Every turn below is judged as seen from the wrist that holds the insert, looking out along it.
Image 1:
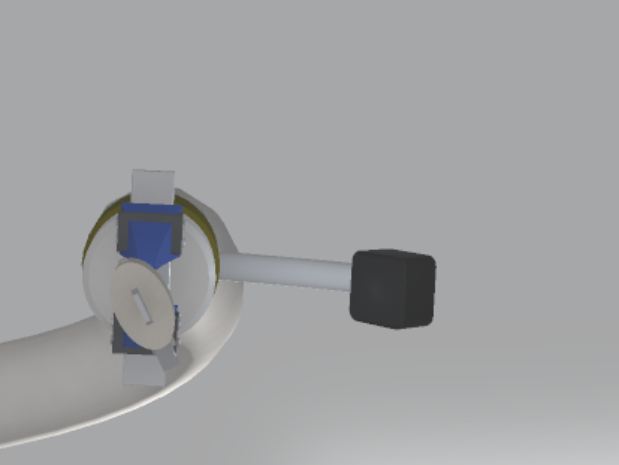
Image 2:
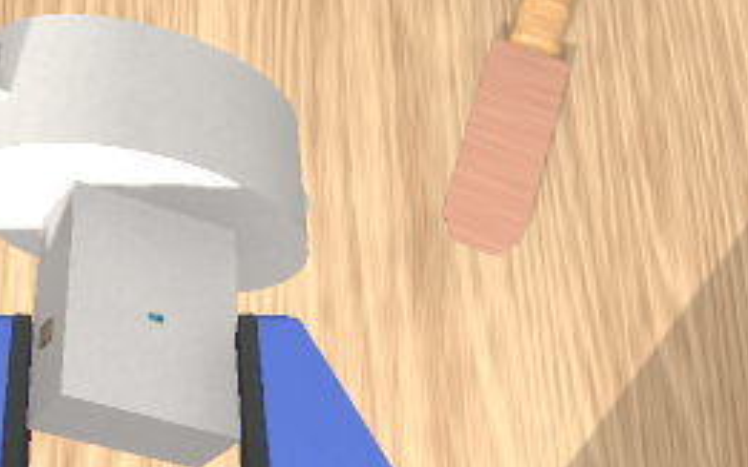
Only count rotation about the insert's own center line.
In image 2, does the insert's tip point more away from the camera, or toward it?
Away
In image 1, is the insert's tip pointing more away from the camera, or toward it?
Toward
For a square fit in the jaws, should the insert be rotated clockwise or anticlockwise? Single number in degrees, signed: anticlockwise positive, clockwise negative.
+28
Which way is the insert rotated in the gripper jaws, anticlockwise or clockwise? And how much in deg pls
28° clockwise
